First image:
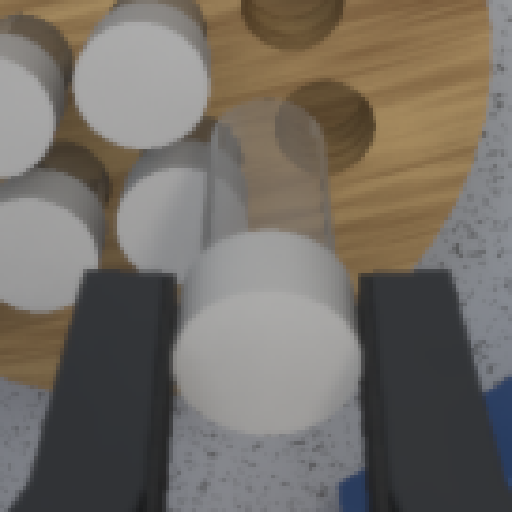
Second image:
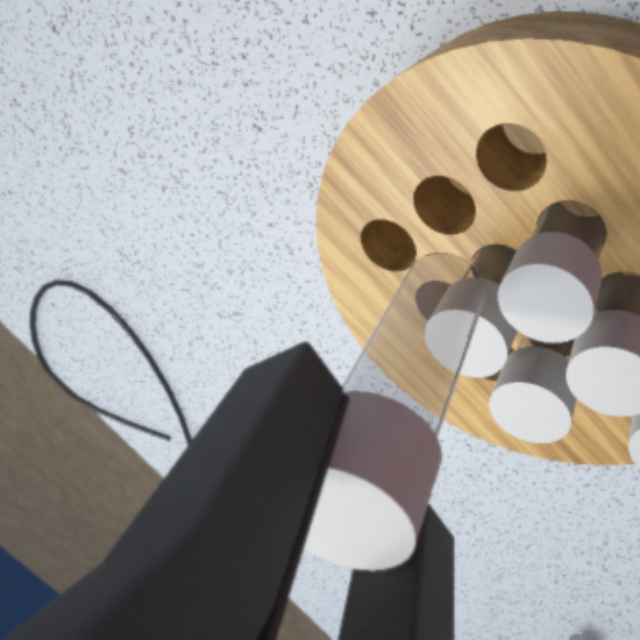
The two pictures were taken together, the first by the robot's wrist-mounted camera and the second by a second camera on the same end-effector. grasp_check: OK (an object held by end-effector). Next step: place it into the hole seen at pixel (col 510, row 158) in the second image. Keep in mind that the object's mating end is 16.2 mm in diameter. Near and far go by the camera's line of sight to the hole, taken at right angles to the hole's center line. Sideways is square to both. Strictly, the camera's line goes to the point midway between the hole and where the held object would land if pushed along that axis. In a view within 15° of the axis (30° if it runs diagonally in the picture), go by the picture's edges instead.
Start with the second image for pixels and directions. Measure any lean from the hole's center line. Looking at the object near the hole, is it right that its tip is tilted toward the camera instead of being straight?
No
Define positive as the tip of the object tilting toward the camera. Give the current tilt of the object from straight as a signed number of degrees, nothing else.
-5
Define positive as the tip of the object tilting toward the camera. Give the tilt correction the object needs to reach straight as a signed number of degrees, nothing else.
5
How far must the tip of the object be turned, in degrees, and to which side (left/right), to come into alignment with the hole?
4 degrees, right
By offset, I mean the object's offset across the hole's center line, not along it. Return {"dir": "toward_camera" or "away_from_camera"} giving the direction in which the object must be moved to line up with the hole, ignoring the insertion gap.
{"dir": "toward_camera"}
